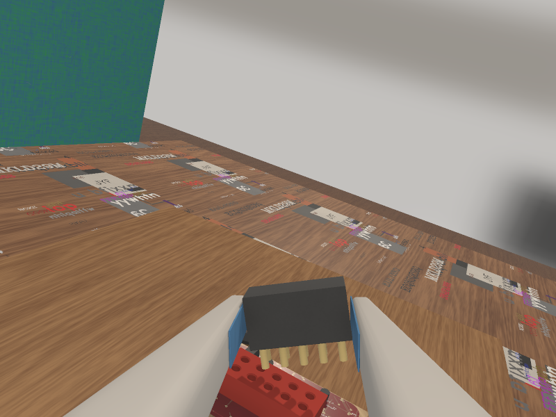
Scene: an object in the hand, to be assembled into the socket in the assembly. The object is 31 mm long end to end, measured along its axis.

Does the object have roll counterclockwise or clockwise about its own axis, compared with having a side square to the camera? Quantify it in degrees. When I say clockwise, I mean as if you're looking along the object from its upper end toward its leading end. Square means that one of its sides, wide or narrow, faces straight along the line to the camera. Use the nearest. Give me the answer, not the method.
5 degrees clockwise
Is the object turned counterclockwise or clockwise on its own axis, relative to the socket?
Counterclockwise
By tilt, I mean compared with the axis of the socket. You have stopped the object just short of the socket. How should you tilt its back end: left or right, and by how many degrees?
Right, 25°
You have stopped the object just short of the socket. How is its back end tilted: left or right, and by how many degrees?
Left, 25°
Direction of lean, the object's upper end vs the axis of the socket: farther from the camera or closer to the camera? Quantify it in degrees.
8 degrees farther
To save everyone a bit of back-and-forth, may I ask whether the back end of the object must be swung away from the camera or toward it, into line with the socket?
Toward
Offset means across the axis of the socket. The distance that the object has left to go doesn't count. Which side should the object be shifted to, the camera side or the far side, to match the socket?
The camera side, 3.5 mm.
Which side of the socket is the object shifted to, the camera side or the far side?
The far side, 3.5 mm.
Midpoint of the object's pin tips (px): (304, 359)
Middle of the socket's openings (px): (272, 381)
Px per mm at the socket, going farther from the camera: 1.5
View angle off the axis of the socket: 54 degrees
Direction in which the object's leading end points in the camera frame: [0.14, 0.99, 0.07]
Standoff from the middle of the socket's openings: 12.9 mm
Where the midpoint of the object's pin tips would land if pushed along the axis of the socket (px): (296, 384)
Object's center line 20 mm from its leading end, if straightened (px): (318, 318)
